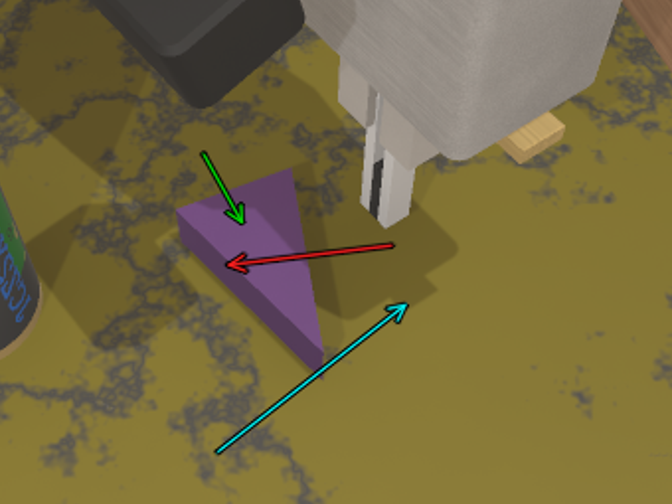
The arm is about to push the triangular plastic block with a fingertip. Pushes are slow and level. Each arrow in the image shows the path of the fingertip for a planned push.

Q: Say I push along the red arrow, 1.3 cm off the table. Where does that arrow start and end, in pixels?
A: From (391, 245) to (229, 265)

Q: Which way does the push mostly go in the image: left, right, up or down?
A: left

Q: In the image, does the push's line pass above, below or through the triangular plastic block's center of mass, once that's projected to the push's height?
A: Below it

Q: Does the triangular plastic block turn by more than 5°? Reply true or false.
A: true
